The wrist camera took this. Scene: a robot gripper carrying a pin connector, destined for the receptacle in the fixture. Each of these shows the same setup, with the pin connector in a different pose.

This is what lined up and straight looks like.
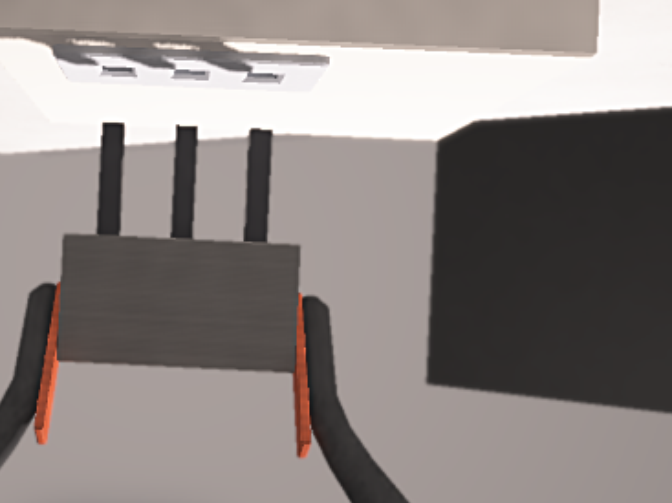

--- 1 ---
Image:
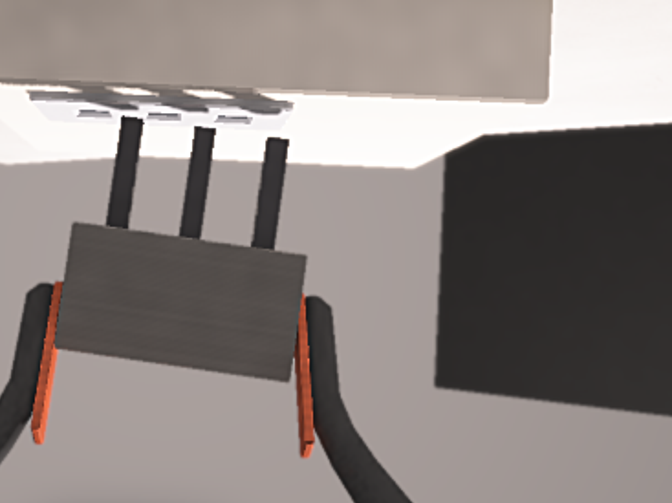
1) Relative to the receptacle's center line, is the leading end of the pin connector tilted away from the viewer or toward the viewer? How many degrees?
away, 2°

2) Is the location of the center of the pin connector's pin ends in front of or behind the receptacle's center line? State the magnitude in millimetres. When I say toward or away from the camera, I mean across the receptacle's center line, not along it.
in front, 5.0 mm

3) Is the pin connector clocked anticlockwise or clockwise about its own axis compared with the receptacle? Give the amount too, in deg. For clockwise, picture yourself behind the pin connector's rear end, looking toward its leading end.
clockwise, 1°

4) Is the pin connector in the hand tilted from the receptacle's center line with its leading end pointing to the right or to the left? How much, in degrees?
right, 5°
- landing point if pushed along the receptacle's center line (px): (206,112)

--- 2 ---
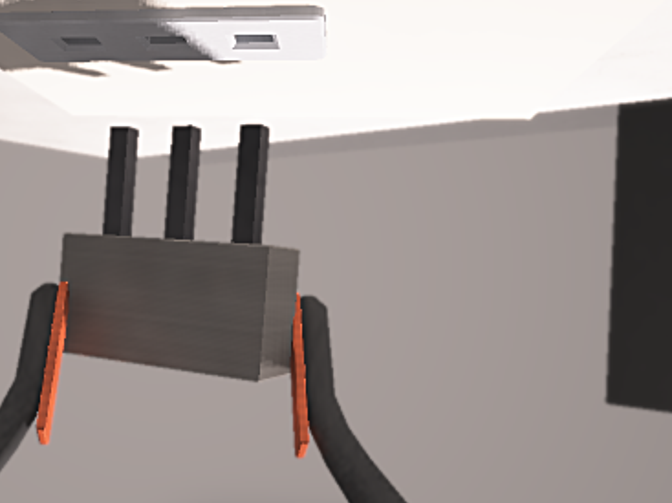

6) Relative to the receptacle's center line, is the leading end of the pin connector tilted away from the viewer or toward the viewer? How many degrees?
toward, 1°

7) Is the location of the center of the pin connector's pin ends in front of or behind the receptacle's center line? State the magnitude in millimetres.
behind, 23.0 mm

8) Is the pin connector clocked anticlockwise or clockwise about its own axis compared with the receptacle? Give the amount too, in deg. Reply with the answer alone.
anticlockwise, 17°

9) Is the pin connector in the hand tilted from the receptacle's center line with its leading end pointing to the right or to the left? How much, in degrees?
right, 1°
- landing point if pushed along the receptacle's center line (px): (189,84)

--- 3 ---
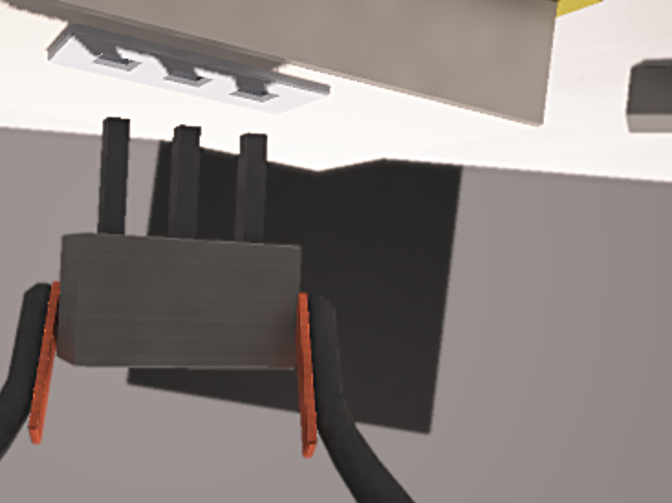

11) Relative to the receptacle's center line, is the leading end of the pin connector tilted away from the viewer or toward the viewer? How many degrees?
toward, 2°

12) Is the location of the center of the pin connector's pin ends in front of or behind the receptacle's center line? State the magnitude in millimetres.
behind, 2.9 mm

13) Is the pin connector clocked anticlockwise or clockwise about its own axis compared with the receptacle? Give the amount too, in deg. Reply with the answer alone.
anticlockwise, 1°

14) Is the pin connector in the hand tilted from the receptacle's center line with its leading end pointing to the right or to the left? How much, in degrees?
left, 5°
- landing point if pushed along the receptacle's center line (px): (192,84)

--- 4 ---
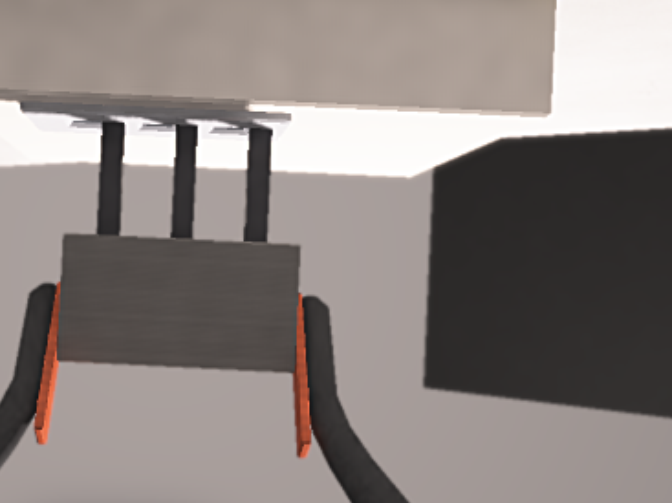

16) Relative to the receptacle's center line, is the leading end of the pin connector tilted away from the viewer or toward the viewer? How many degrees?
0°

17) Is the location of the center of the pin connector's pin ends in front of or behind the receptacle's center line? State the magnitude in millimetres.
in front, 2.7 mm

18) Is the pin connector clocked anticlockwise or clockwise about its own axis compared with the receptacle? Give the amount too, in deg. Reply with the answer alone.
0°

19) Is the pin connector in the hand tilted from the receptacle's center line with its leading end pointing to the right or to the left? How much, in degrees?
0°
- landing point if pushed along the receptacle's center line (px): (187,126)

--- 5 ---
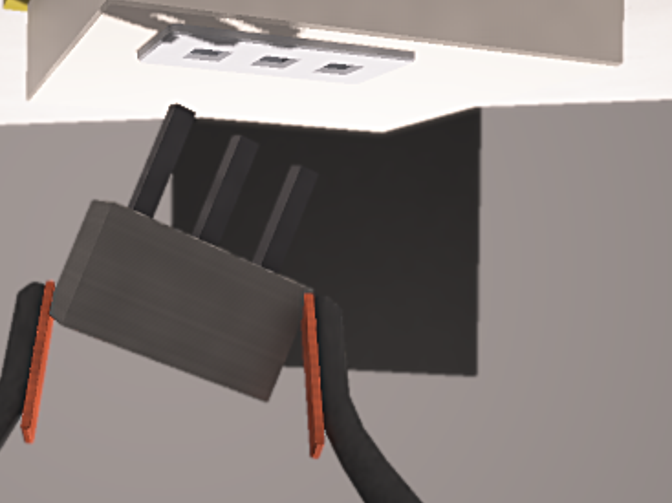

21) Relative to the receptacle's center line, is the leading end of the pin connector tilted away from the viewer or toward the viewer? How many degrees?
away, 4°

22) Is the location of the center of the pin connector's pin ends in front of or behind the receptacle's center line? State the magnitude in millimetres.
in front, 2.0 mm

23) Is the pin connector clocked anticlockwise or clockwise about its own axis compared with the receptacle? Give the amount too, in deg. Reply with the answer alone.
clockwise, 2°

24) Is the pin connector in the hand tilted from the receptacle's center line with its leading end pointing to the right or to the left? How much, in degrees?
right, 21°
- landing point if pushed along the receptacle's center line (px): (247,59)

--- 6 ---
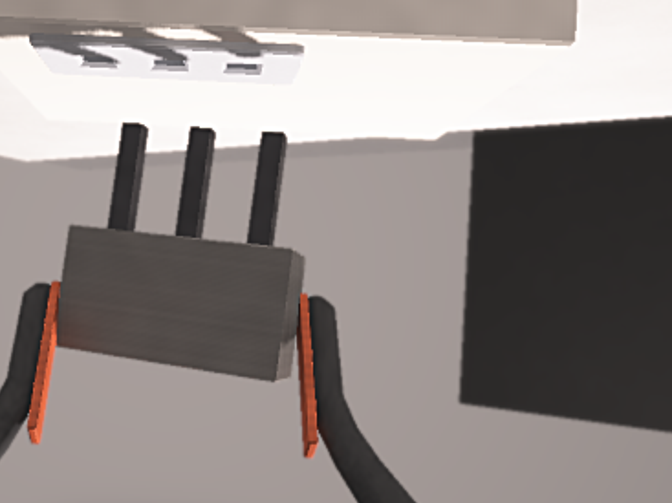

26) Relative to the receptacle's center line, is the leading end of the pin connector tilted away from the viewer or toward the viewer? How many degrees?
away, 1°

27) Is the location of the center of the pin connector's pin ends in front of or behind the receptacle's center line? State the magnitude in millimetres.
behind, 0.9 mm

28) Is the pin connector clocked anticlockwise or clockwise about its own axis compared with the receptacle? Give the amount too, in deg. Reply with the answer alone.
anticlockwise, 15°

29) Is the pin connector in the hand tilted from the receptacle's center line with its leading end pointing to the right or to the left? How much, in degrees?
right, 4°
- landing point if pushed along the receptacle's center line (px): (207,69)

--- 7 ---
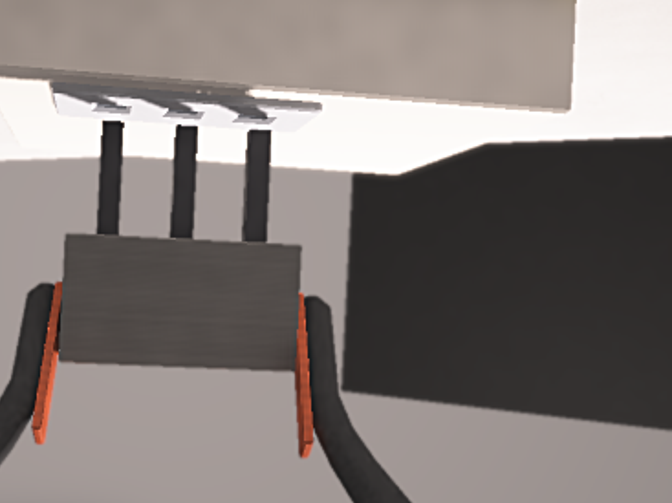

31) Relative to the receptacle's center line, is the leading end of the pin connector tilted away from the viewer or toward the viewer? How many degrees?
toward, 1°

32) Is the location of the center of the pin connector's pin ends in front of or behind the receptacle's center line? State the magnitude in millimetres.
in front, 2.3 mm

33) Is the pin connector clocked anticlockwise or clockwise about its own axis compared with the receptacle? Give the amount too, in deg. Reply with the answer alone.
anticlockwise, 1°

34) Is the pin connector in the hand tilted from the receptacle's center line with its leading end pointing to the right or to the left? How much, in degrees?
left, 1°
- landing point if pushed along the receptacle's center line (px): (187,111)
